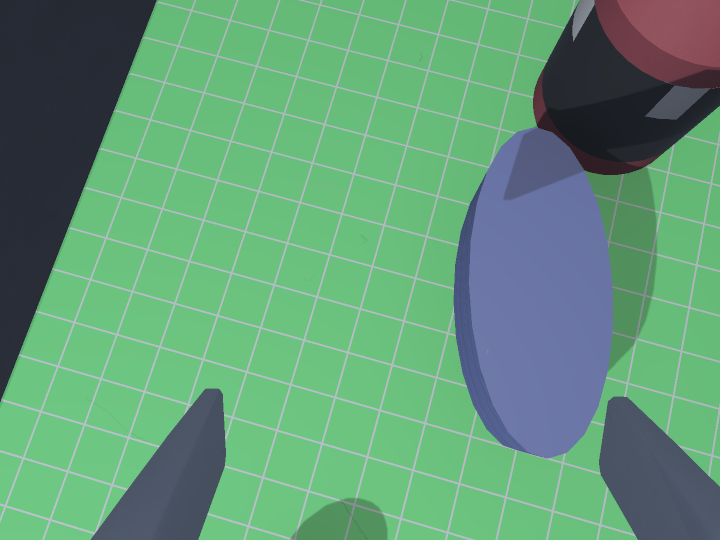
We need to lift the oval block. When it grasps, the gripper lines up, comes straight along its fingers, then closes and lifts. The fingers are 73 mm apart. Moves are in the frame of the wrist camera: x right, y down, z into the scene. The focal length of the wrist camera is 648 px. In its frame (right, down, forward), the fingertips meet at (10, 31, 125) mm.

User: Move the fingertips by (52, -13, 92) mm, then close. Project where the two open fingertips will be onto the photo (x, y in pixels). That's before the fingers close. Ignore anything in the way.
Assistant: (438, 319) and (657, 323)

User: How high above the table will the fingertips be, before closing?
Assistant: 46 mm

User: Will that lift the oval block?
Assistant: No
